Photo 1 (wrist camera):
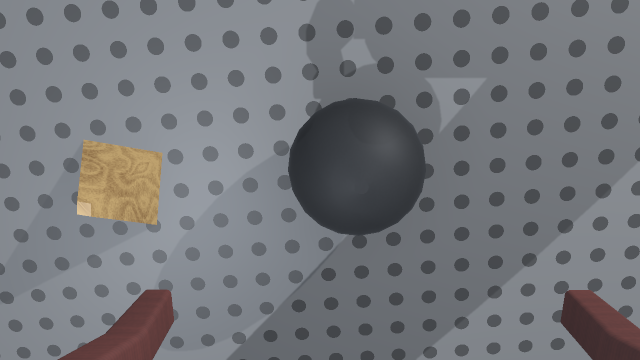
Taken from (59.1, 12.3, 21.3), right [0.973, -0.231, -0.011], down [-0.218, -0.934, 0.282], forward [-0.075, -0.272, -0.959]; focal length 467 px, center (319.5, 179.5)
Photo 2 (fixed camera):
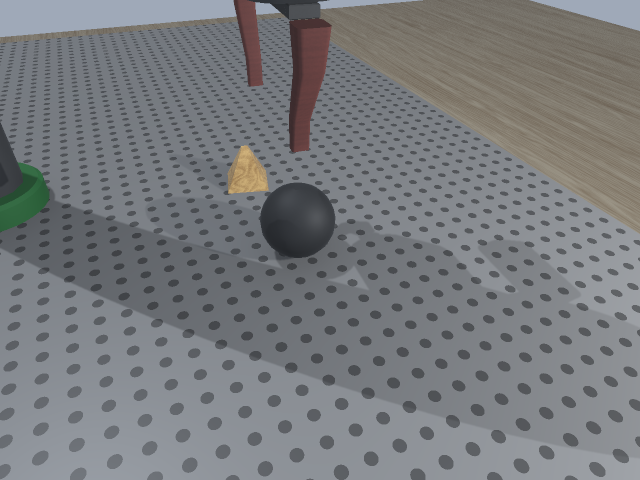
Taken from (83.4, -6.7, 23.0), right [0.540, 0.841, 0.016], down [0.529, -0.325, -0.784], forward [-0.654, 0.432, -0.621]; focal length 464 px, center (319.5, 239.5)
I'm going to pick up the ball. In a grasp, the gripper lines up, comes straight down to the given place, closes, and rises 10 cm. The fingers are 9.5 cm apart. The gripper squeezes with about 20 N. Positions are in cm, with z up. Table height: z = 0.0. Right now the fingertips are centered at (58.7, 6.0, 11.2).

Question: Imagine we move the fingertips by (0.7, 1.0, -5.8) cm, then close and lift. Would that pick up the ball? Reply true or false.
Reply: false
